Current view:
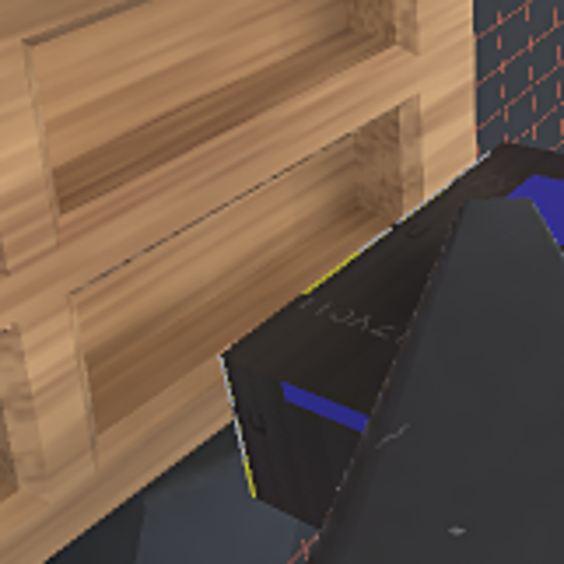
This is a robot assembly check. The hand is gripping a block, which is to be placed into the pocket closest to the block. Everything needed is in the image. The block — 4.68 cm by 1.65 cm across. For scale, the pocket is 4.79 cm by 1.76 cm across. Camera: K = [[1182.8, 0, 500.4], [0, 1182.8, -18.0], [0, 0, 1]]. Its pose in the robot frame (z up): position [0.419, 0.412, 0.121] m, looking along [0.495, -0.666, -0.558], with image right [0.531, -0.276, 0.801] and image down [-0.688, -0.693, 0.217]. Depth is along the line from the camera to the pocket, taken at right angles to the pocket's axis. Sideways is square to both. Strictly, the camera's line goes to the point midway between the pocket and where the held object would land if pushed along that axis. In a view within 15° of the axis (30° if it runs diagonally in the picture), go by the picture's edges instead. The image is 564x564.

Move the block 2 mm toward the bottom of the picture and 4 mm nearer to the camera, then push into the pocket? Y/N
No. Swing the block's tail end 6 degrees toward the bottom of the picture and 4 degrees further from the camera, pivoting on its leading end. Then make that move, and guide it straight in.

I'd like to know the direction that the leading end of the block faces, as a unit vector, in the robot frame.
[-0.08, -0.10, -0.99]

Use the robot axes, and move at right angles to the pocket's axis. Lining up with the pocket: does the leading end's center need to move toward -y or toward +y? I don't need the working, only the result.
+y

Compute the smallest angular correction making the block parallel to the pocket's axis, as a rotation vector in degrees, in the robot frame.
[6, -5, 0]

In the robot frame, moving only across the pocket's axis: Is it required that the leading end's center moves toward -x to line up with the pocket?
Yes

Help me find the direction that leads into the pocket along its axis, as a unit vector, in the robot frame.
[0.00, 0.00, -1.00]
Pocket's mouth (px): (276, 260)
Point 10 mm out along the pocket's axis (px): (339, 292)
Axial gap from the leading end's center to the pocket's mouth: 14 mm
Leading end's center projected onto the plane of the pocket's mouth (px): (304, 255)
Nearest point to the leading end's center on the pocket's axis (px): (364, 304)
